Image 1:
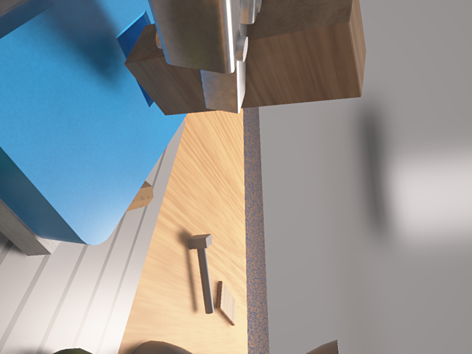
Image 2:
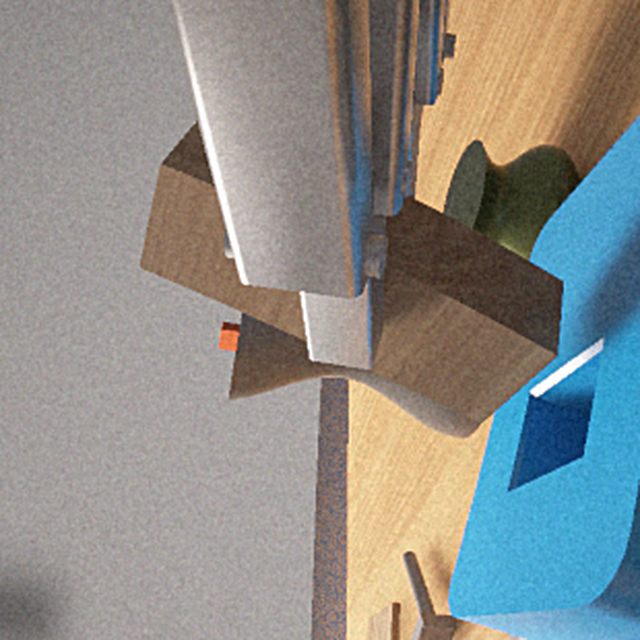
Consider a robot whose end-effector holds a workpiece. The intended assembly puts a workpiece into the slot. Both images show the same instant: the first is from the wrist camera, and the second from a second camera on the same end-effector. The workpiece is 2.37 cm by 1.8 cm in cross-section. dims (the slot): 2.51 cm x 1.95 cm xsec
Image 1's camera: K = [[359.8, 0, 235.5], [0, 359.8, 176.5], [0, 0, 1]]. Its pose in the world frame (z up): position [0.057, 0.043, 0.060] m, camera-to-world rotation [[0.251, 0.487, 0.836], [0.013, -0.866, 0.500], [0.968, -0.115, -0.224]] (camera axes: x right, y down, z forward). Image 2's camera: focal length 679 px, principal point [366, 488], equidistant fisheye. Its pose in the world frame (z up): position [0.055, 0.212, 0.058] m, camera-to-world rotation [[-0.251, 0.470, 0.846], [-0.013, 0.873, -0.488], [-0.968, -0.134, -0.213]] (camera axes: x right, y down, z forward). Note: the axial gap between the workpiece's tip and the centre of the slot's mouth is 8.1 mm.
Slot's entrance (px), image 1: [147, 59]
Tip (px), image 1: [154, 72]
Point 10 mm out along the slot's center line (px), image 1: [171, 57]
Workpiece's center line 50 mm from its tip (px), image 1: [297, 49]
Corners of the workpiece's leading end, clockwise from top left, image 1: [144, 25], [180, 79], [164, 115], [123, 64]
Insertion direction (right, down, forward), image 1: [-0.93, -0.03, 0.37]
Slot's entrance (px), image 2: [553, 419]
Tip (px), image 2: [523, 354]
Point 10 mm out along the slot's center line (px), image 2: [502, 398]
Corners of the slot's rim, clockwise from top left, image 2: [531, 394], [599, 345], [580, 452], [510, 486]
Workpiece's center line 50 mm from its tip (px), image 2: [261, 224]
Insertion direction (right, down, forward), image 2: [0.93, 0.33, 0.16]
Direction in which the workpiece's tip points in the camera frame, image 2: [0.89, 0.39, 0.23]
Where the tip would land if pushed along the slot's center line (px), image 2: [562, 371]
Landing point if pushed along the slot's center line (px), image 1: [135, 74]

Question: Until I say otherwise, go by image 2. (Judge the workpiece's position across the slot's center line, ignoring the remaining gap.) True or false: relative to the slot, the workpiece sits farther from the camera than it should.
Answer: True

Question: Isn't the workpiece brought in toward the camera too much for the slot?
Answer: No

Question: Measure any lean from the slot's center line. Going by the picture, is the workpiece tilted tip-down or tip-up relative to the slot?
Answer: tip-down

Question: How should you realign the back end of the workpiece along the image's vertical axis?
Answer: Tilt it down

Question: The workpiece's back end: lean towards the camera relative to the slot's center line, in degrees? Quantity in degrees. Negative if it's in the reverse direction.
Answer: 3.1

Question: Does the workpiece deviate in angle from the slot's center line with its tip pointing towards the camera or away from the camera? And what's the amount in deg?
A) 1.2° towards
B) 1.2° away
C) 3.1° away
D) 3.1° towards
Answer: C

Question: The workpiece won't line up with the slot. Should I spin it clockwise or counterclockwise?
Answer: Spin it 13.5° clockwise.

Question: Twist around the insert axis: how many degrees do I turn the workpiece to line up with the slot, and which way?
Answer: 13.5°, clockwise
